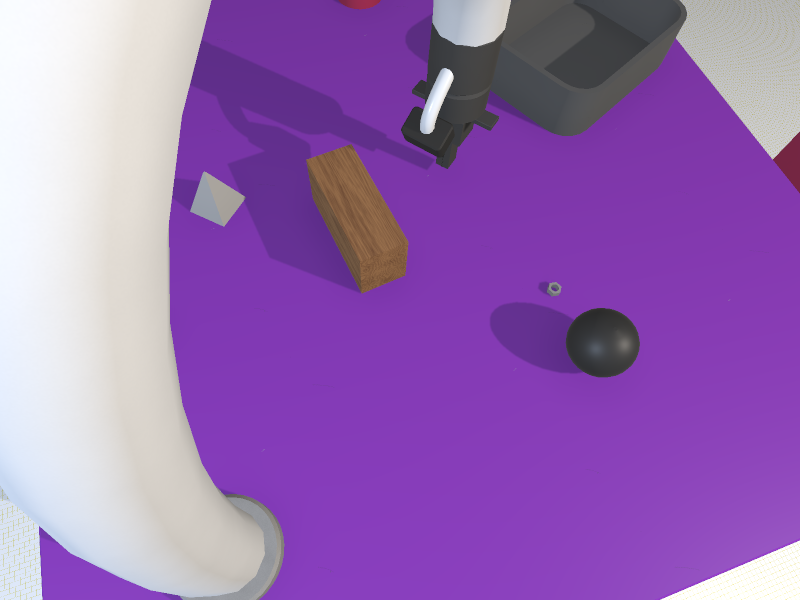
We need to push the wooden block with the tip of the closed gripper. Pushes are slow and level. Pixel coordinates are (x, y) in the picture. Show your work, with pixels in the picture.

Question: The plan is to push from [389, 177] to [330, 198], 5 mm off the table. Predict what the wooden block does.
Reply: Center of mass: [356, 218]
Looking along the push, its line passes 56 mm right of the center of mass.
Pushing on the right turns it counterclockwise.
Answer: It slides, and turns counterclockwise by about 30° (seen from above).
